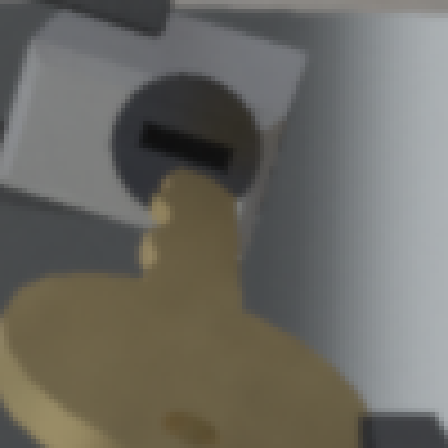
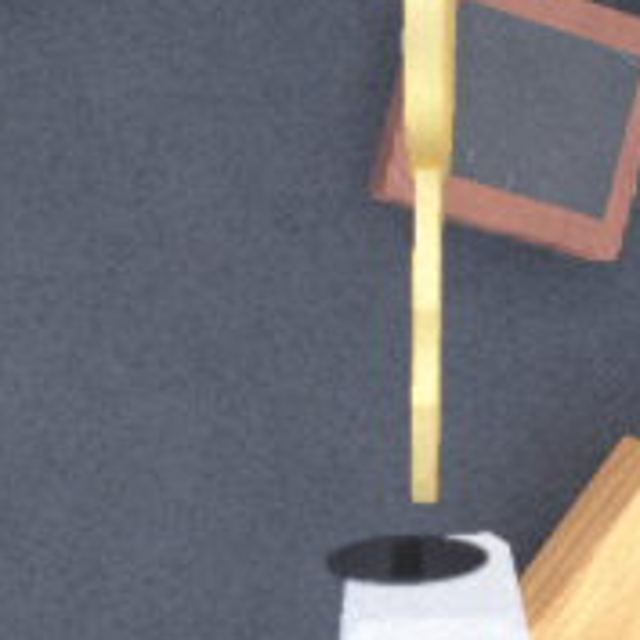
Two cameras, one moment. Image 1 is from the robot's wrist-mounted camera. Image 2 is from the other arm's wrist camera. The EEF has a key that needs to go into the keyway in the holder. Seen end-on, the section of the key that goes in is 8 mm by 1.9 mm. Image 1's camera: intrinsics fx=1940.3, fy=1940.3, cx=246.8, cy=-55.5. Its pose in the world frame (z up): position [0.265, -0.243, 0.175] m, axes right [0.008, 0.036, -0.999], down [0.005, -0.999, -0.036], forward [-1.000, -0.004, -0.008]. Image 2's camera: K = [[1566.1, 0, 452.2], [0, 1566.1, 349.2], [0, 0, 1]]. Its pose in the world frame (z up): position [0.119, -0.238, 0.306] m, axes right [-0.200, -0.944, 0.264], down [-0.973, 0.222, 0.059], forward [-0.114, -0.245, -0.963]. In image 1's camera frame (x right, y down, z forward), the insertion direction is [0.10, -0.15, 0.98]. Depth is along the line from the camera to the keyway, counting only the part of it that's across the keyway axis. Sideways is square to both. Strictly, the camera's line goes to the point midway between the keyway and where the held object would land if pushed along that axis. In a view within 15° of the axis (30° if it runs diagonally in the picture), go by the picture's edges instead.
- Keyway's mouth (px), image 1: (186, 147)
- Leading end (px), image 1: (190, 182)
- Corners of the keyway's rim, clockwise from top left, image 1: (144, 120), (235, 148), (227, 174), (137, 146)
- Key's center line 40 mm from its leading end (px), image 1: (185, 386)
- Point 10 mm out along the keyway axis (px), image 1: (170, 176)
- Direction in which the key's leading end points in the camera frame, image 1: [-0.02, -0.23, 0.97]
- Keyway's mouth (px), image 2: (407, 559)
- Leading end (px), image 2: (424, 500)
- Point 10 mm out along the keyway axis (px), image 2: (403, 443)
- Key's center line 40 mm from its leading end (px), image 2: (431, 26)
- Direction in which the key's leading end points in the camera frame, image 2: [-0.02, 1.00, 0.04]
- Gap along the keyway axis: 4.7 mm
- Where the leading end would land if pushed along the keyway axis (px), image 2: (426, 552)
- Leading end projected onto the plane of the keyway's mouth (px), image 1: (197, 168)
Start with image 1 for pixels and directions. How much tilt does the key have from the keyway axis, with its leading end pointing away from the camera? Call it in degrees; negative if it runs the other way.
-1
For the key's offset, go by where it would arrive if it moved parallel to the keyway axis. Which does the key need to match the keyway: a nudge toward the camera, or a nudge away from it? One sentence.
It needs a nudge toward the camera.
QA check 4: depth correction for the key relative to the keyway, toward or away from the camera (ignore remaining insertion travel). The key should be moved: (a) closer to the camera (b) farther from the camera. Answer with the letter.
a
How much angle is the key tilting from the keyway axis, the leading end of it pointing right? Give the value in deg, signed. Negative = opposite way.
-8
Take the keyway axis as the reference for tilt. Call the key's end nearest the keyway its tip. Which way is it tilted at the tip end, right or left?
left
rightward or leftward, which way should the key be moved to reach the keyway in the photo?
leftward
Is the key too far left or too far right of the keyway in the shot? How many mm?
Right, 1.8 mm
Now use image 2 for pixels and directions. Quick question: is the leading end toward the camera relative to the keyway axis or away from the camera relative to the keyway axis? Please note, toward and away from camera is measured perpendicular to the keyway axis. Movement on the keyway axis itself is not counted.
Away
